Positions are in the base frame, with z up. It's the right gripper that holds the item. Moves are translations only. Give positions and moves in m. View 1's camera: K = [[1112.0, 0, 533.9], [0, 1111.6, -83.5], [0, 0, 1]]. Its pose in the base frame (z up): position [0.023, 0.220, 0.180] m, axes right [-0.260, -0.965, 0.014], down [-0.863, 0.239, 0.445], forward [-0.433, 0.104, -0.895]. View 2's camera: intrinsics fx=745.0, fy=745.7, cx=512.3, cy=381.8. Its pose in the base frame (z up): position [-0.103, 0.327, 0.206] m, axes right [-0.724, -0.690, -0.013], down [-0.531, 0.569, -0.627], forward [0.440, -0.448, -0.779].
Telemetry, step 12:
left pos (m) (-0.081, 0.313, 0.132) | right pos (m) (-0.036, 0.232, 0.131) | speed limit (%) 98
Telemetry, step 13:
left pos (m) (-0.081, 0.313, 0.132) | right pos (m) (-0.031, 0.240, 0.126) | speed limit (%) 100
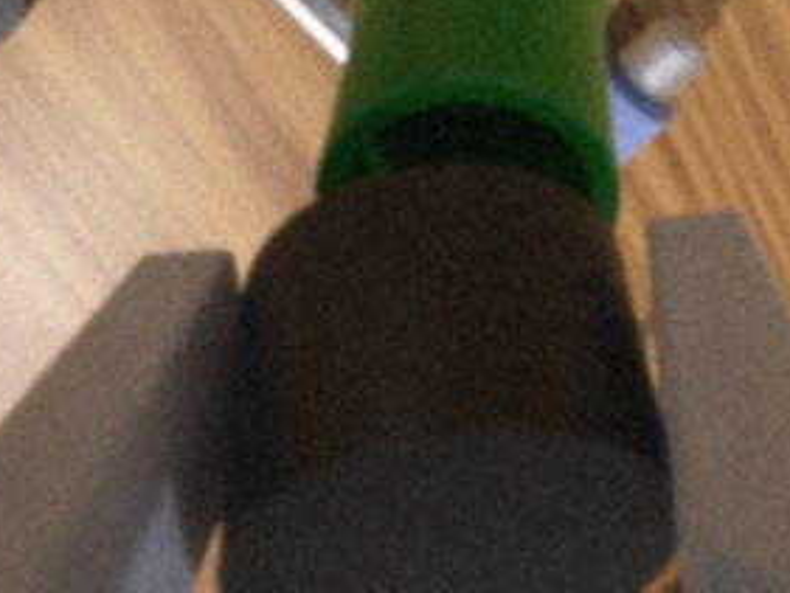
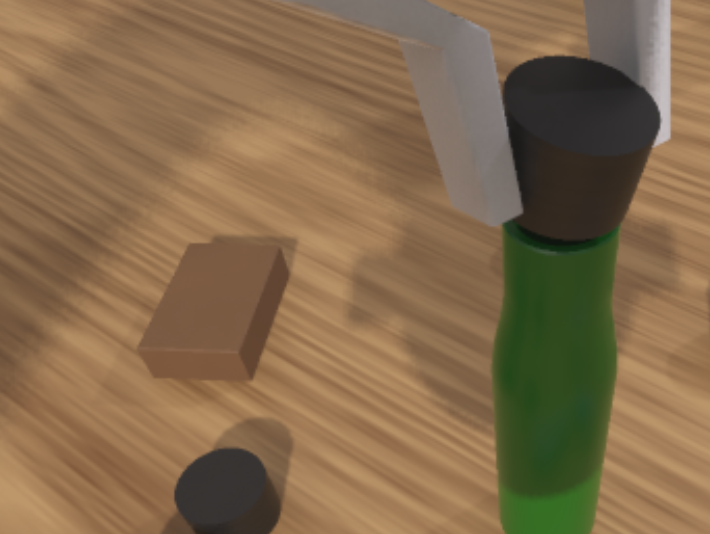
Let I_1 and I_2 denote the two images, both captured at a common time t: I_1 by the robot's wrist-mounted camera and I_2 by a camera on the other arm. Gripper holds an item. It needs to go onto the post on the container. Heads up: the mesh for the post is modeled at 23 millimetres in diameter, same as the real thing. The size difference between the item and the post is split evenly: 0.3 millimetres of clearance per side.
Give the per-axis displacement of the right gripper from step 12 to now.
(0.005, 0.008, -0.005)
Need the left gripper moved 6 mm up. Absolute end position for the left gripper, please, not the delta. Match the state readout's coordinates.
(-0.081, 0.313, 0.138)
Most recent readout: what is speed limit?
100%
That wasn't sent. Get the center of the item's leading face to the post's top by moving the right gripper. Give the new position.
(-0.030, 0.238, 0.119)
